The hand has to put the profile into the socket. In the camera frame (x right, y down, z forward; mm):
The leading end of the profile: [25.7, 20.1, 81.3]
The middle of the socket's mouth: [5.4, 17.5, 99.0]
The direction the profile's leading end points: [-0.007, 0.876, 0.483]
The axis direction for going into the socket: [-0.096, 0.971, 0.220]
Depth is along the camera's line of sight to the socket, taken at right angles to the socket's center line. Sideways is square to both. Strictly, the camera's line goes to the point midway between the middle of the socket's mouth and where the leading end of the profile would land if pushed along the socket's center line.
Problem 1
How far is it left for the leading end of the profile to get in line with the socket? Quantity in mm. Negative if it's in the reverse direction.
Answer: 23.5

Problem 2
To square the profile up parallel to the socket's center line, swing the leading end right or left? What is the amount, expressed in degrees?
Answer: left, 1°

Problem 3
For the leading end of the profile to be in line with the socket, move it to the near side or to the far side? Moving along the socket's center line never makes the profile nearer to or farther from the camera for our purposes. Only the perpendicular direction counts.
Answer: far side

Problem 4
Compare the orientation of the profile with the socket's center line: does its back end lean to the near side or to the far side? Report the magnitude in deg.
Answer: near side, 17°
